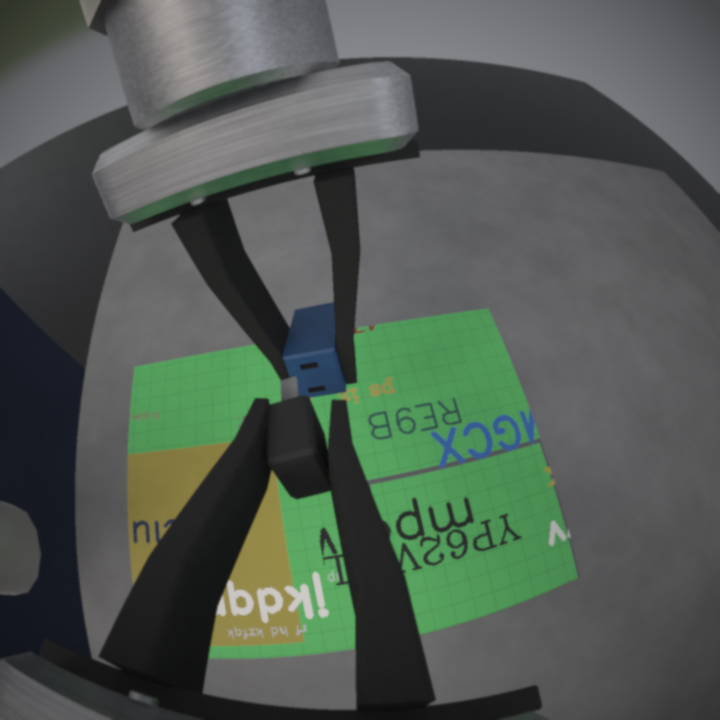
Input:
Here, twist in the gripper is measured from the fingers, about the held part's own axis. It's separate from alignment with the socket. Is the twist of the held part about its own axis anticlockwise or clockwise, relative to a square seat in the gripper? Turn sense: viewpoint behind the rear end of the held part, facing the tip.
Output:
anticlockwise
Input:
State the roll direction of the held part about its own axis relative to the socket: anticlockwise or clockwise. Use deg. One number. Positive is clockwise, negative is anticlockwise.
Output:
-1
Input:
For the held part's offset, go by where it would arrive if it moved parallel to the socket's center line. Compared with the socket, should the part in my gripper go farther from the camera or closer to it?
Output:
It should go farther from the camera.
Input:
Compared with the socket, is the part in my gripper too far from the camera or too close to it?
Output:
It's too close to the camera.
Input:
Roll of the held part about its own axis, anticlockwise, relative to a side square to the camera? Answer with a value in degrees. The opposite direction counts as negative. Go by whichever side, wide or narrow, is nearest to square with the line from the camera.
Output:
14
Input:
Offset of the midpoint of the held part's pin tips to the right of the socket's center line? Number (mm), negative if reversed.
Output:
-7
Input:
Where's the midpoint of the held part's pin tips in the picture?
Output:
(293, 391)
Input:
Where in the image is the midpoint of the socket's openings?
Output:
(312, 377)
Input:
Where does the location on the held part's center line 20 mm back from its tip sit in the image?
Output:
(297, 429)
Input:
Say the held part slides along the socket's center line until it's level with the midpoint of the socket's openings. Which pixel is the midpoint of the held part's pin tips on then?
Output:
(297, 369)
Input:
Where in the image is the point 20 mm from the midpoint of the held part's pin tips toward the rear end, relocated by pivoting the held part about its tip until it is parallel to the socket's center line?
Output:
(287, 428)
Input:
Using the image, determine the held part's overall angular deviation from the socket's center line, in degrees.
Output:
10
